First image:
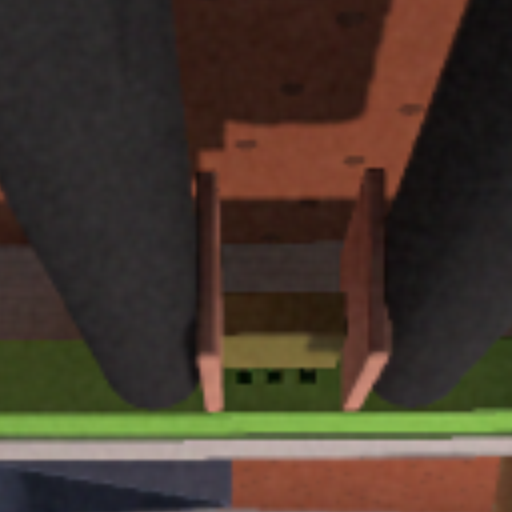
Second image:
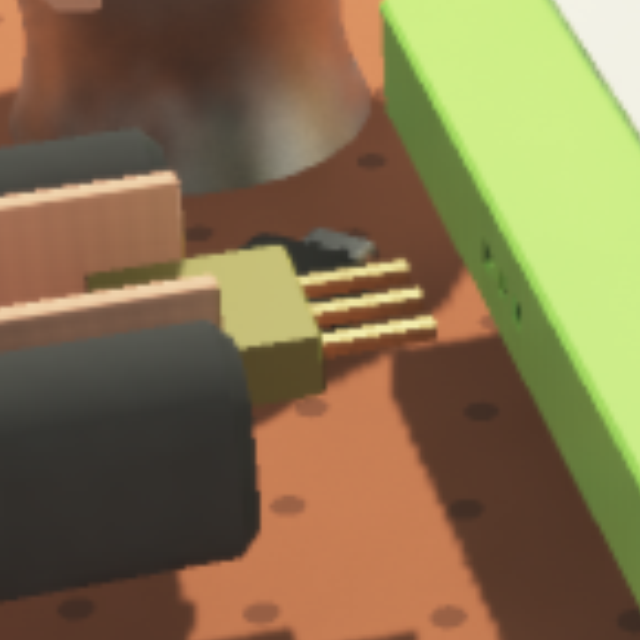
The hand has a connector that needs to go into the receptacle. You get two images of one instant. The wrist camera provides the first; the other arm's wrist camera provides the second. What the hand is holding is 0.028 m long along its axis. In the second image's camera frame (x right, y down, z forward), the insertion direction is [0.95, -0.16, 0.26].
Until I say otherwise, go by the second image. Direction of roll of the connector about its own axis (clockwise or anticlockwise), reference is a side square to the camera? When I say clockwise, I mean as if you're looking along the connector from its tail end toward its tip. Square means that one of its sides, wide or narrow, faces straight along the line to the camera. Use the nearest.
Clockwise
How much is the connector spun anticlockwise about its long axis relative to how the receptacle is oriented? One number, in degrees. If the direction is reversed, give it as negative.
0
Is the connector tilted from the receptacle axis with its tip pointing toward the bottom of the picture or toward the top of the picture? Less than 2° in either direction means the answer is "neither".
neither
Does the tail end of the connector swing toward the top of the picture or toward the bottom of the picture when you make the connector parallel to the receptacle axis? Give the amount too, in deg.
0°
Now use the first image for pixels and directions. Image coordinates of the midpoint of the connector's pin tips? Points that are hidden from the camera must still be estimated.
(275, 364)
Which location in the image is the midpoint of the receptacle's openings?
(275, 375)
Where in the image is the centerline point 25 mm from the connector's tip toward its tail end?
(283, 321)
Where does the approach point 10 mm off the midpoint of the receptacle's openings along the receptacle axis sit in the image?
(277, 361)
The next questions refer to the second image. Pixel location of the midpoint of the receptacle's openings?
(501, 285)
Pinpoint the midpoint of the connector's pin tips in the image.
(420, 299)
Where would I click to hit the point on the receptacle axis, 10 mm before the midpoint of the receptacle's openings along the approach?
(392, 302)
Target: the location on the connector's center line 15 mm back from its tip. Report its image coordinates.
(254, 325)
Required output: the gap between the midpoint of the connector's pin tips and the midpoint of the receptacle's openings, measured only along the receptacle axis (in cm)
0.75 cm
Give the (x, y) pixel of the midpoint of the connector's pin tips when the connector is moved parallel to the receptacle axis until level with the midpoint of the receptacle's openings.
(502, 286)
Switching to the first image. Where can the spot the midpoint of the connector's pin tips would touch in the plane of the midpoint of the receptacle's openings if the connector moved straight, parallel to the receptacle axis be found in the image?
(274, 375)
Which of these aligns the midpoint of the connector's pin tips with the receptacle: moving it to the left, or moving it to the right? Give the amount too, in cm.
Right, 0.02 cm
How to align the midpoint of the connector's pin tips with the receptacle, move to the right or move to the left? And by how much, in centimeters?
Right, 0.02 cm
